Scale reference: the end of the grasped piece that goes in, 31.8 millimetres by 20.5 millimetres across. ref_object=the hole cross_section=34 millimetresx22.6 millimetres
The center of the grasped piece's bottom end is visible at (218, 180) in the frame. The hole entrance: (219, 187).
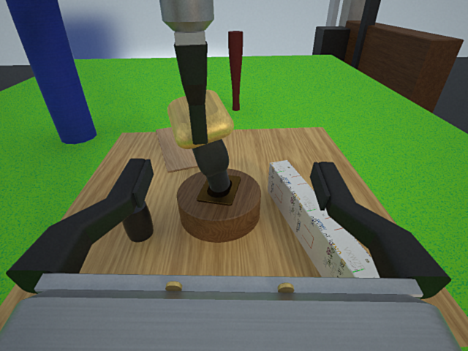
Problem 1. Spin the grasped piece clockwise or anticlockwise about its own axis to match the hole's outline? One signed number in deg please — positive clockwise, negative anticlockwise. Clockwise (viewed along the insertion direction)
+30
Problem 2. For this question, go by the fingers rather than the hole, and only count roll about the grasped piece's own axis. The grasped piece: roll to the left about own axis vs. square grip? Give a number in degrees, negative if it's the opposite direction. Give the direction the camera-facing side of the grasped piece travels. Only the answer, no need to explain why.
-8
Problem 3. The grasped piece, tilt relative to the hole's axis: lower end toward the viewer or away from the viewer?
away
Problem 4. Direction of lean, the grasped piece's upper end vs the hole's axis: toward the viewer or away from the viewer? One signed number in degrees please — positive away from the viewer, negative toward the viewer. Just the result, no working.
-12
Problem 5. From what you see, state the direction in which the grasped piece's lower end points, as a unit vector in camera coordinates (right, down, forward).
[0.16, 0.67, 0.72]
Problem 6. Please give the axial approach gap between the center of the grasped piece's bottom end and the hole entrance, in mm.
5.9 mm
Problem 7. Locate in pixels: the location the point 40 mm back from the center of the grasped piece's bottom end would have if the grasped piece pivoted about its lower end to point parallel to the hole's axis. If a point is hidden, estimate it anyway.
(216, 145)
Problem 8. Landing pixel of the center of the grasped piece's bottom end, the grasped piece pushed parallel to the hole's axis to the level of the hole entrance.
(218, 185)
